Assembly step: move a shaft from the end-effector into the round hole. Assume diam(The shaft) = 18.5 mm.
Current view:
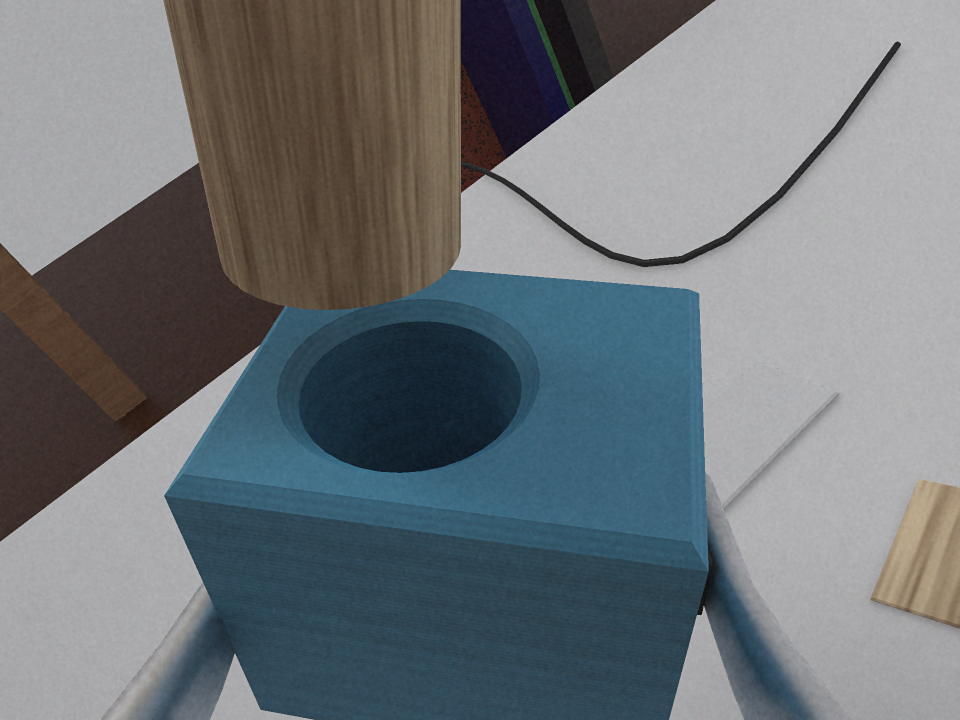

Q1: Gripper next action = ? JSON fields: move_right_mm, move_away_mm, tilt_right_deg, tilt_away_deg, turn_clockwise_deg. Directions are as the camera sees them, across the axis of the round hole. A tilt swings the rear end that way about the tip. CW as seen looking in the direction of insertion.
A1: {"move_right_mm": 3.8, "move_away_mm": -1.9, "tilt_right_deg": -3, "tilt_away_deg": -2, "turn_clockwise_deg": 0}
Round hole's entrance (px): (409, 375)
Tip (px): (342, 243)
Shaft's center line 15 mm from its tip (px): (321, 44)
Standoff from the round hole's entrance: 12.8 mm
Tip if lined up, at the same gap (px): (393, 250)
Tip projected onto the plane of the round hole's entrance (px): (363, 368)
